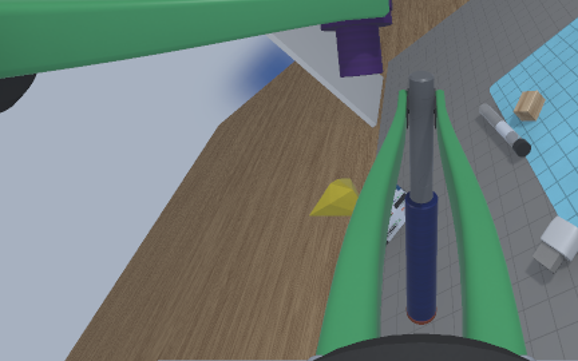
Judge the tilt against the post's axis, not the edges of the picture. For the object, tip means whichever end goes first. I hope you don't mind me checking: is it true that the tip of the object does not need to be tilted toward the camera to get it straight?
Yes
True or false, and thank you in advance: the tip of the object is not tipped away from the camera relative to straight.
True
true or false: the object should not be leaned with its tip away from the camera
false
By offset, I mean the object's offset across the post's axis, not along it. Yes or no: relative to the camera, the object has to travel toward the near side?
No
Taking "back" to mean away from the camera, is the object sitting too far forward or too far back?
too far forward
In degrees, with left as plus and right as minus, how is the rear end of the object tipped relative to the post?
+4°
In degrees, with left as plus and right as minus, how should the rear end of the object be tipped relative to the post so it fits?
-4°
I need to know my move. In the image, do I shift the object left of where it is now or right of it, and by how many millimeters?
Right of it, 26 mm
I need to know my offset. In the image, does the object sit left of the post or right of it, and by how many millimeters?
Left of it, 26 mm
